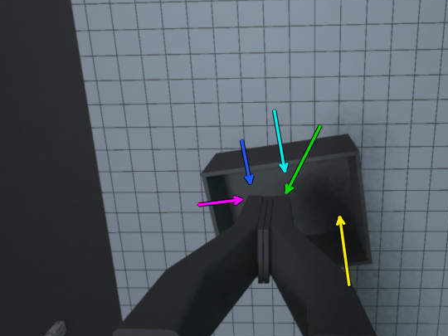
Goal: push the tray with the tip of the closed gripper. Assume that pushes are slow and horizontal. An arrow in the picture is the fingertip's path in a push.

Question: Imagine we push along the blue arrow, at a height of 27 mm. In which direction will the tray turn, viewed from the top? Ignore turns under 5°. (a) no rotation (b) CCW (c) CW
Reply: b

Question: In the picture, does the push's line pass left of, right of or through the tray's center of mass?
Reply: Left of it

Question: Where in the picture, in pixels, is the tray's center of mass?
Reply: [289, 201]

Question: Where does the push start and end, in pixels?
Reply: From [241, 140] to [250, 182]
